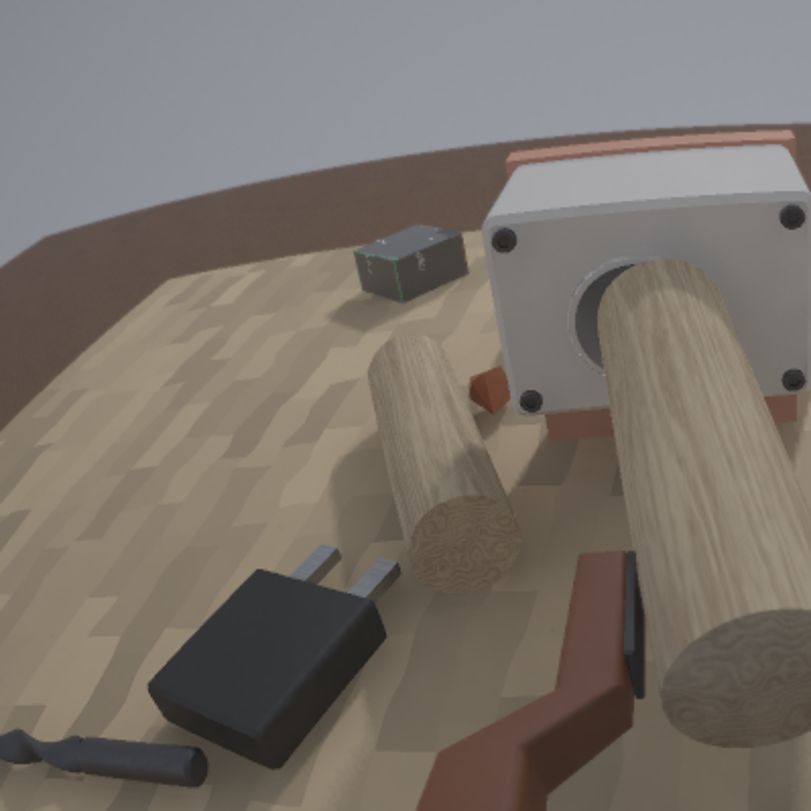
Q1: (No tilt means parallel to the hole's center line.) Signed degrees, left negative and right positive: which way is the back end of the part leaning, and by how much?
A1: +8°
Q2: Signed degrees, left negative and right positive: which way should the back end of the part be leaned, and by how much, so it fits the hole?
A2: -8°
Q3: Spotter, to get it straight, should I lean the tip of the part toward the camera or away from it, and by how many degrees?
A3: Away from the camera, 3°
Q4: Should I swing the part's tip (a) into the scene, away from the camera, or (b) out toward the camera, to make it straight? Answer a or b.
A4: a
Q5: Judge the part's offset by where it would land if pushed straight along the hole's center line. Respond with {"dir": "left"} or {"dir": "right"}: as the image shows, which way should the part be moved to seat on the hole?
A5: {"dir": "left"}
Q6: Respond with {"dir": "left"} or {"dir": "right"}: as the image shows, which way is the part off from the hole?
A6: {"dir": "right"}
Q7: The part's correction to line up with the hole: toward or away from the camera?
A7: Away
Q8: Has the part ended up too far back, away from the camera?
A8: No
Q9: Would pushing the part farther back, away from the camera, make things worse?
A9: No
